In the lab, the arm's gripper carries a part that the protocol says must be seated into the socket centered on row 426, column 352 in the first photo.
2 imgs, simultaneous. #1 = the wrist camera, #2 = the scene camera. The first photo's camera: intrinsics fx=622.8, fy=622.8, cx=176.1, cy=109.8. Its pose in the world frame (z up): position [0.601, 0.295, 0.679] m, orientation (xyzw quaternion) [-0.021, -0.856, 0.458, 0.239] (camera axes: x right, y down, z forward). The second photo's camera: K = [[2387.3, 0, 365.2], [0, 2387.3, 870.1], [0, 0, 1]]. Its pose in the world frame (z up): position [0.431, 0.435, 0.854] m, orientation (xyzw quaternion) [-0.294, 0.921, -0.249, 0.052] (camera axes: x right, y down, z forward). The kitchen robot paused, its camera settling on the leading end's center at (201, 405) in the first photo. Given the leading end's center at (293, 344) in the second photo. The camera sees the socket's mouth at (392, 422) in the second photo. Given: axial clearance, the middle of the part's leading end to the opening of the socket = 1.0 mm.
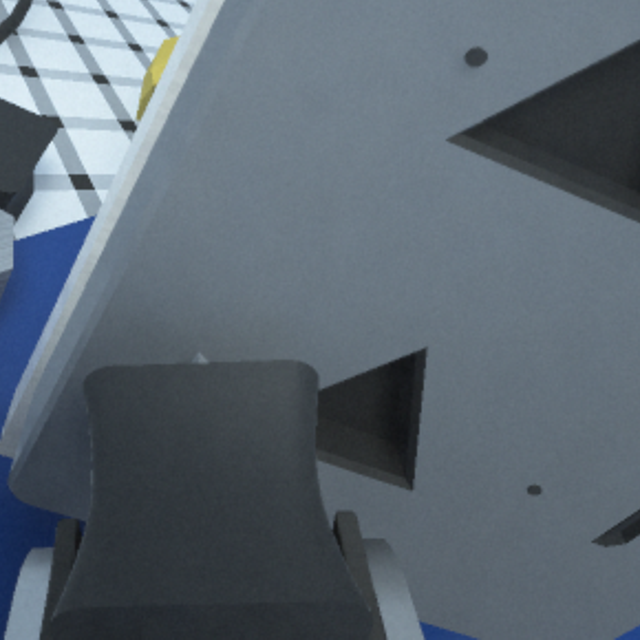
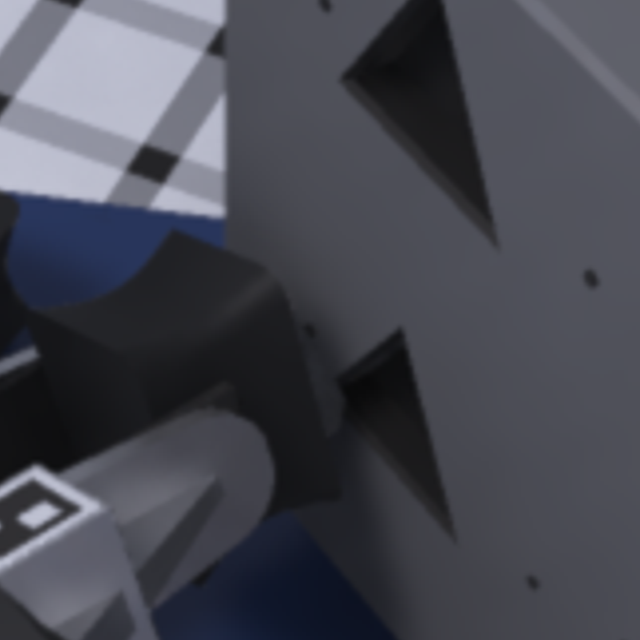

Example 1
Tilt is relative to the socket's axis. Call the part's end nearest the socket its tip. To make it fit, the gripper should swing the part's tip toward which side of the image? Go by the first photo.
Right
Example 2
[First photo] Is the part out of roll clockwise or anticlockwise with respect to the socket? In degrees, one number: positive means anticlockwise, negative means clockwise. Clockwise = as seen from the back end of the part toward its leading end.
26
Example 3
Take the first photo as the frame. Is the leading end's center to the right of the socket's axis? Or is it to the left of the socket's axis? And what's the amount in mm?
21 mm left
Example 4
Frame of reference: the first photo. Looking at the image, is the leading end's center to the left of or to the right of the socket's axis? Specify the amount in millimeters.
21 mm left
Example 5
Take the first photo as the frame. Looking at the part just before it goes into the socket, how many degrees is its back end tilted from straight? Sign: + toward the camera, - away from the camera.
-2°
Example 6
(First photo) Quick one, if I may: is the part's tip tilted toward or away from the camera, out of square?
Toward
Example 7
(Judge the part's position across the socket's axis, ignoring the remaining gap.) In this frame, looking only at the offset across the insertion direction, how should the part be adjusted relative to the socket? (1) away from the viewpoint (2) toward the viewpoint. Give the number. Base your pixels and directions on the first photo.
1
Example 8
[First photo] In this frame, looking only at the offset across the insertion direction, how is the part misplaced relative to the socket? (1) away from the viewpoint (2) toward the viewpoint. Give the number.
2
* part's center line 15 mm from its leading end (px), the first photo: (206, 522)
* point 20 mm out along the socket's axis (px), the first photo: (384, 590)
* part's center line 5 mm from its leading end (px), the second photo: (264, 361)
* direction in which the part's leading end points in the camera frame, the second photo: [0.77, -0.54, 0.34]
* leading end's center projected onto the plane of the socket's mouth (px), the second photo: (299, 341)
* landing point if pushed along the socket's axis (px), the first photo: (201, 399)
